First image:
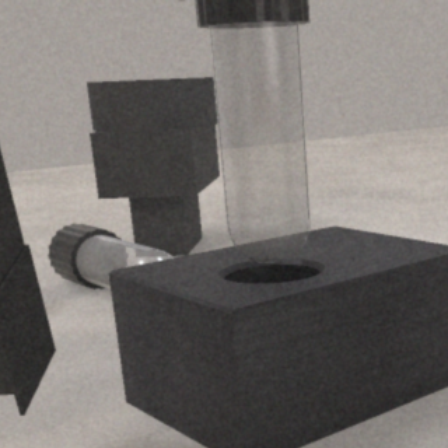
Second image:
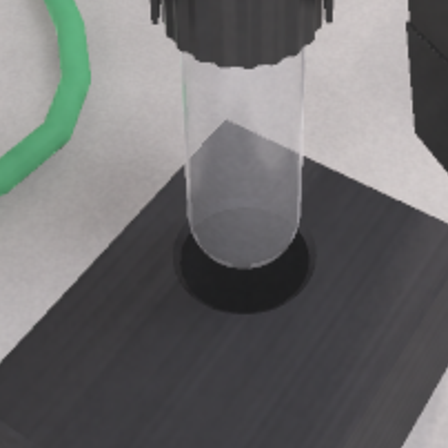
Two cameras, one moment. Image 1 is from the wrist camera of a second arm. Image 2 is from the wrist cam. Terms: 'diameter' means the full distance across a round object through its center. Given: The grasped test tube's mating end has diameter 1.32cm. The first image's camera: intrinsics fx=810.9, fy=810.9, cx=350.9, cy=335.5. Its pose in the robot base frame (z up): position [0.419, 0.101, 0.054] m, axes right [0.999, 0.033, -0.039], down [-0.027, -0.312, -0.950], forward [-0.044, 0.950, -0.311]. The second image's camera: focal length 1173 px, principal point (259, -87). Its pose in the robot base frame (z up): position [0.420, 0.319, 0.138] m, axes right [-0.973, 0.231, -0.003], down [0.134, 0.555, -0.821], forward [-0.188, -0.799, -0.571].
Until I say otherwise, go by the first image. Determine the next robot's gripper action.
It's lined up and straight, so slide it straight in.
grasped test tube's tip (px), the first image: (271, 262)
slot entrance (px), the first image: (272, 270)
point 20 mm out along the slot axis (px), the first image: (263, 143)
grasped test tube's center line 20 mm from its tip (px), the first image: (262, 134)
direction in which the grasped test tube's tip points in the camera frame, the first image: [0.04, 0.95, 0.31]
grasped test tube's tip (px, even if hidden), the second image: (244, 246)
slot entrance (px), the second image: (244, 253)
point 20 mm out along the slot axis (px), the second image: (242, 133)
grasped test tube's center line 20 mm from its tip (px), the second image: (243, 125)
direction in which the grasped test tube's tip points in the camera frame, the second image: [0.00, 0.82, 0.57]
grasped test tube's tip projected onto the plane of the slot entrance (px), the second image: (244, 253)
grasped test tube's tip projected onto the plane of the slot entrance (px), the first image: (272, 270)
